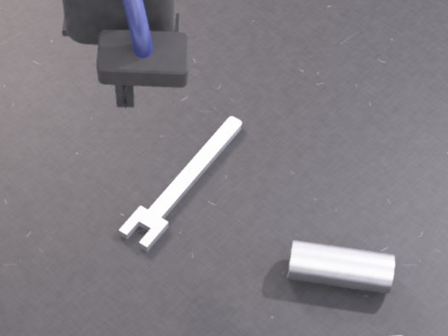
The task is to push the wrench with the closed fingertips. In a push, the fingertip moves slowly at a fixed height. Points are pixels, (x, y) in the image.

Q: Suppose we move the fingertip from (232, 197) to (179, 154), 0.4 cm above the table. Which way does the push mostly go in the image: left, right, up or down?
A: left

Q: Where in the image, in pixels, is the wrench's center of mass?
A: (182, 184)

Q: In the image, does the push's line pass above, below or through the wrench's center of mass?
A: Above it

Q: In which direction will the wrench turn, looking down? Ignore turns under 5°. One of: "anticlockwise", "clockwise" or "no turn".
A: anticlockwise
